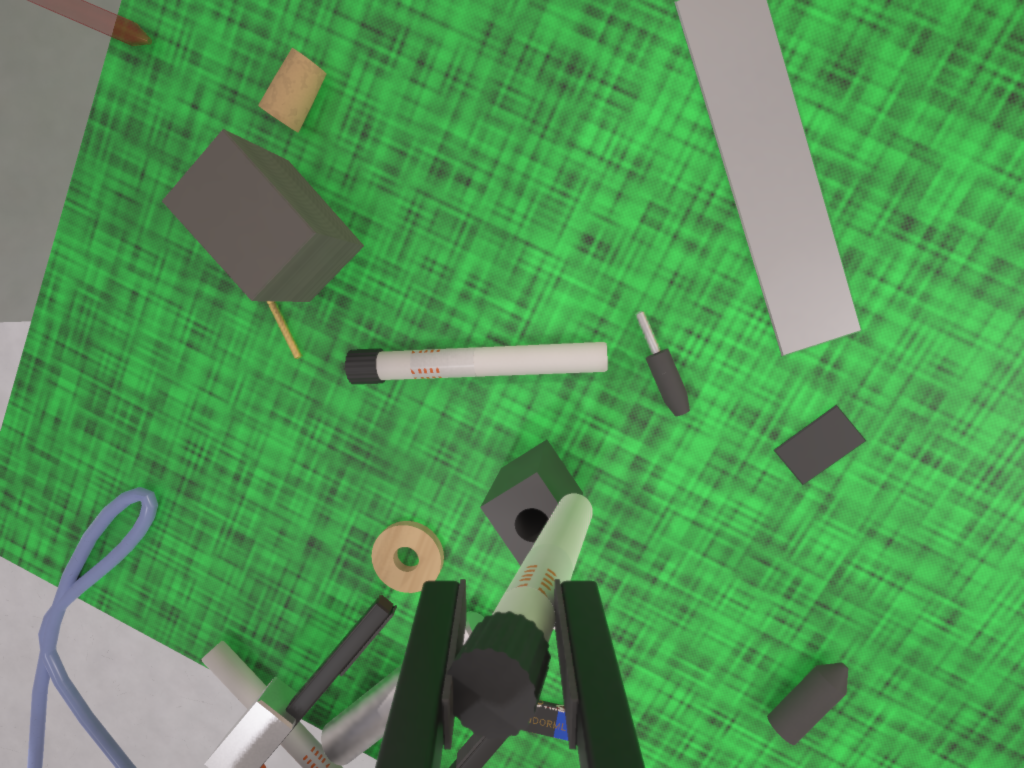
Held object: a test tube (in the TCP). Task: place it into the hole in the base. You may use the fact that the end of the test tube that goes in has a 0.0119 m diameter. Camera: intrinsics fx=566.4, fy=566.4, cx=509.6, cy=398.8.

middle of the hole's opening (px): x=532, y=525
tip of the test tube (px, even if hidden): x=575, y=510
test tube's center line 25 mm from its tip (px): x=564, y=532
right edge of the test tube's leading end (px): x=590, y=513
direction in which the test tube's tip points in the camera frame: [0.24, -0.08, 0.97]
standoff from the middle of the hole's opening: 2.2 mm
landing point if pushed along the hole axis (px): x=575, y=507
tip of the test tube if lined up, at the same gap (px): x=531, y=527
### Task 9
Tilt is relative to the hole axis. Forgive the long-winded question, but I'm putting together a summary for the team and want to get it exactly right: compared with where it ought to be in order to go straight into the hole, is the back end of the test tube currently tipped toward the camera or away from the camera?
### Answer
Toward
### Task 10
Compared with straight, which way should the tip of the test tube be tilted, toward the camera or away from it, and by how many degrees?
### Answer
Toward the camera, 4°
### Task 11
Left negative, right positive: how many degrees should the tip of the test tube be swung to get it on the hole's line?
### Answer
-7°
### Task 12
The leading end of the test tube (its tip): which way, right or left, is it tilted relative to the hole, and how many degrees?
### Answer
Right, 7°
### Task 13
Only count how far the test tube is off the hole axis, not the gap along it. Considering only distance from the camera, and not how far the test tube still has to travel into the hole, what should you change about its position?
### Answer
Move it farther from the camera
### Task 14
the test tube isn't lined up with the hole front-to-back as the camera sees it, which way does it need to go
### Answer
back, away from the camera
